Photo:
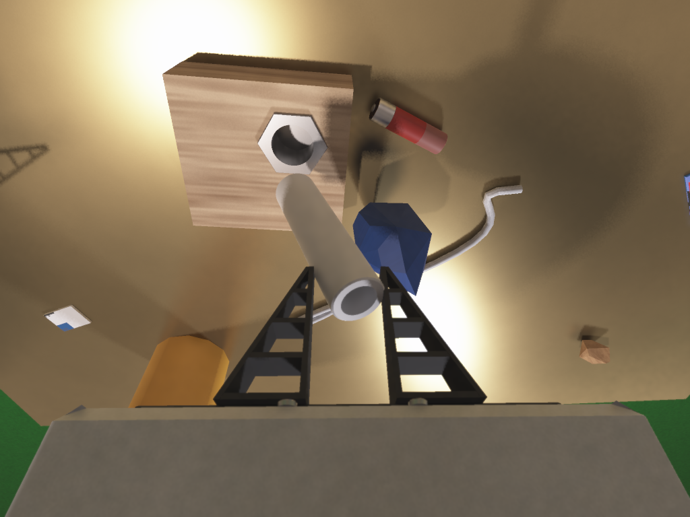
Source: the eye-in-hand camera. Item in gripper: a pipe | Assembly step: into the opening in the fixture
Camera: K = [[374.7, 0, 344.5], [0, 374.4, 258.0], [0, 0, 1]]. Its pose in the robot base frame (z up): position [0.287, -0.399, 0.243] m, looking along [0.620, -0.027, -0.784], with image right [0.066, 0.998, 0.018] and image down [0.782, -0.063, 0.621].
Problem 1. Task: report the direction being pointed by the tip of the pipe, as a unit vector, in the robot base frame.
[-0.04, -0.35, -0.94]
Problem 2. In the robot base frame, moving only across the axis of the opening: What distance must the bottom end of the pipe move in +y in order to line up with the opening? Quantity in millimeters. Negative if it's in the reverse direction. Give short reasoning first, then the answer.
Move right ≈ -6.7 mm, along [0.33, 0.94, 0.00]
Move away from the camera ≈ -11.1 mm, along [0.94, -0.33, 0.00]
y: -6.7 × 0.94 + -11.1 × -0.33 = -2.6 mm
Answer: -2.6
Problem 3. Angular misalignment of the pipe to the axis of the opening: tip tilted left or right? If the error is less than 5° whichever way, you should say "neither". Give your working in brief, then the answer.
Tip at [295, 192]
50 mm back along its center line: [327, 245]
If it were straight, that would be at [285, 248]
The difference has a component of 39.9 px right
At about 2.34 px/mm, that's 39.9 / 2.34 = 17.1 mm
Its rear end leans asin(17.1 / 50) = 20° that way, so its tip points left
Answer: Left
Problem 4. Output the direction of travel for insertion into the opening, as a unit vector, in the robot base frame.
[0.00, 0.00, -1.00]
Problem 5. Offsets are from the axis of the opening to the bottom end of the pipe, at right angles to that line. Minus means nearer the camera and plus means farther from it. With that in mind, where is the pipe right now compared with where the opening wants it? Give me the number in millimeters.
+11.1 mm
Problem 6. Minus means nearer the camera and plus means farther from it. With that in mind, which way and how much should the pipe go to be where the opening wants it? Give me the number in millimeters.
-11.1 mm
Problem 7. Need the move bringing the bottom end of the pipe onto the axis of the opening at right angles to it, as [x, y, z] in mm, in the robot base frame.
[-12.7, -2.7, 0.0]
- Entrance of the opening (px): [292, 145]
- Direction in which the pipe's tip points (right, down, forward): [-0.37, -0.59, 0.72]
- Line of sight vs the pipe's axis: 32°
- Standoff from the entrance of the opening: 32.0 mm
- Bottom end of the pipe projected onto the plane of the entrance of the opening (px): [300, 166]
